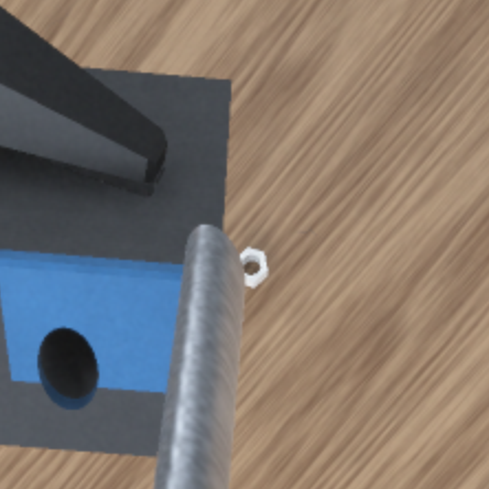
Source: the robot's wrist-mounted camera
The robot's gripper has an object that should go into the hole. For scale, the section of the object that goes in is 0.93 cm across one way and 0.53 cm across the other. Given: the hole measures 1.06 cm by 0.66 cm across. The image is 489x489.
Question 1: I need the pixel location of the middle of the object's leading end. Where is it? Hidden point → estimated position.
[216, 267]

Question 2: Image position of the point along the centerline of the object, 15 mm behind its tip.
[205, 372]

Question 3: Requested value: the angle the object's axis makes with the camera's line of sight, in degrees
33.3

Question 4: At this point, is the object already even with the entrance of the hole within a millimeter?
Yes

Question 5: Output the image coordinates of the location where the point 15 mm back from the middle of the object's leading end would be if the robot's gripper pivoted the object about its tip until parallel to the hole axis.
[209, 372]

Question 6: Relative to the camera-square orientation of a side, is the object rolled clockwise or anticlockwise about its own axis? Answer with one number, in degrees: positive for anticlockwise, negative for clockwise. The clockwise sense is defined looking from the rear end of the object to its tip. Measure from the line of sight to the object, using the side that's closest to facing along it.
22.8

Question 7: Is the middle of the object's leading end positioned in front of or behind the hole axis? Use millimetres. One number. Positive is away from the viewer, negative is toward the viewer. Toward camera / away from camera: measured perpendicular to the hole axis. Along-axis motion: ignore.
-14.9

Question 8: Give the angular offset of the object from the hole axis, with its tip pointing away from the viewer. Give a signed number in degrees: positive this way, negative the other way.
-0.3

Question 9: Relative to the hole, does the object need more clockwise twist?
Yes.

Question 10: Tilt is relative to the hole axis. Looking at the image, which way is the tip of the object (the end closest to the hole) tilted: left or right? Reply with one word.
right

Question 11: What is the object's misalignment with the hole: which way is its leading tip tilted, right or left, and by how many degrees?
Right, 1.6 degrees

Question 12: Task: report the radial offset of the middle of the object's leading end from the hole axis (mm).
20.2
